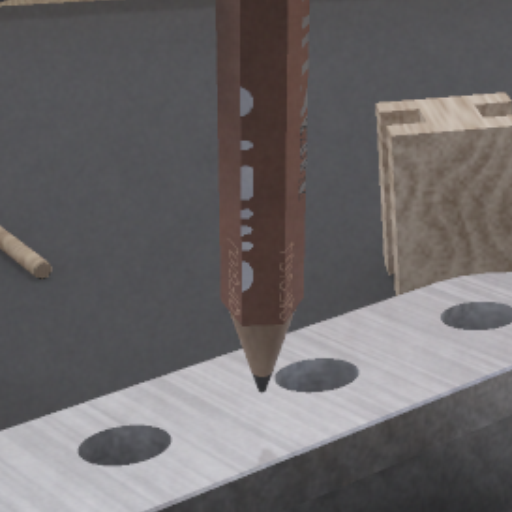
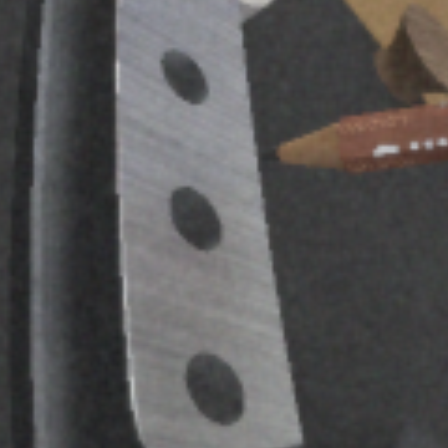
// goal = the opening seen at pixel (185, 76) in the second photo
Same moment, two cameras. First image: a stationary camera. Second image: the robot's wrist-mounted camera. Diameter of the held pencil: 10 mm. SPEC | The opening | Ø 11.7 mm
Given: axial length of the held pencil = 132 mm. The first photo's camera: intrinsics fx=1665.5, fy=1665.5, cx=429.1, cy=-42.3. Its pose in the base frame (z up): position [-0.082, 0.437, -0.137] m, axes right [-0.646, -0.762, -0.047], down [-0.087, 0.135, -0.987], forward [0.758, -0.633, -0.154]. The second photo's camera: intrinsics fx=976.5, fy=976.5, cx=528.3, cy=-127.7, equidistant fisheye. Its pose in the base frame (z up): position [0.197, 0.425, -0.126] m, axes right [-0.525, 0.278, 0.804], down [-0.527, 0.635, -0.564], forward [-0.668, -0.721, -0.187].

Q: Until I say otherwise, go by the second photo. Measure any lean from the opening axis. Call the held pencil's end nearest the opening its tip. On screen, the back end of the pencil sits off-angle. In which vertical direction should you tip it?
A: Up
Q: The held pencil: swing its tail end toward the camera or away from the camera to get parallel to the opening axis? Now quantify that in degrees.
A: toward, 8°
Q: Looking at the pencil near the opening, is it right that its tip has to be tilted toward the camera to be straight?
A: No
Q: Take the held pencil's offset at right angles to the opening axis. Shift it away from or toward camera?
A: Away
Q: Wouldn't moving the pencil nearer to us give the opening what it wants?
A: No
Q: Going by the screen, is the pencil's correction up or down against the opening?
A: The correction is up on the screen.
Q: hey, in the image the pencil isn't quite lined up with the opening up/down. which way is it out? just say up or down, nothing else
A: down
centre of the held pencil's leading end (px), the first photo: x=262, y=389
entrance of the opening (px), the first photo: x=316, y=374
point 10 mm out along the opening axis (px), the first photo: x=312, y=305
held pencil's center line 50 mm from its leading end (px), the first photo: x=262, y=76
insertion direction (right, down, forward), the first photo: [0.05, 0.99, 0.15]
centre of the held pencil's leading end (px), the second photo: x=260, y=156
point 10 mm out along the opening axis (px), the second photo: x=221, y=50
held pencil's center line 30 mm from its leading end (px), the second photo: x=424, y=134
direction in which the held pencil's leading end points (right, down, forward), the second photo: [-0.98, 0.18, 0.05]
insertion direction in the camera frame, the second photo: [-0.80, 0.56, 0.19]
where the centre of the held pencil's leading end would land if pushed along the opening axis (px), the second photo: x=236, y=172
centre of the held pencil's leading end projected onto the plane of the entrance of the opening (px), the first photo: x=265, y=437
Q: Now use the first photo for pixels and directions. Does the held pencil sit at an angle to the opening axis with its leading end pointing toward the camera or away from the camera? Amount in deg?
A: away, 25°
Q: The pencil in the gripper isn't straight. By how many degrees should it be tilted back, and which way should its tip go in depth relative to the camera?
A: 25°, tip toward the camera
